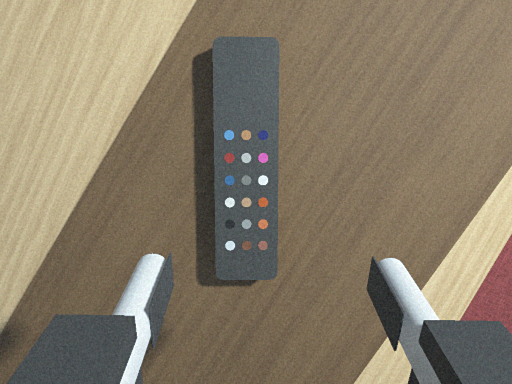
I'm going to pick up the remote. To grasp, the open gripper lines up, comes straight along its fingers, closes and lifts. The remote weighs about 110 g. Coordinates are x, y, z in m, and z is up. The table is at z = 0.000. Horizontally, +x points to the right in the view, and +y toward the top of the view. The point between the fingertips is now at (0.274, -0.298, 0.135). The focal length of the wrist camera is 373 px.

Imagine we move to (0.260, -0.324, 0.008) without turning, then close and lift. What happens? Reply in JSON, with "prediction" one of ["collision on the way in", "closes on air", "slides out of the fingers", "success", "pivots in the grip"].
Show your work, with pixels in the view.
Open fingertips: (189, 246) and (297, 248)
Their height above the table: 0.008 m
Way in: clear.
The fingers overlap it by 0.013 m from their tips.
Width at the pads: 0.045 m
Once gripped, the pads press on it head-on.
Weight: about 110 g
Center of mass: (246, 162)
The pads can hold that.
Answer: {"prediction": "success"}
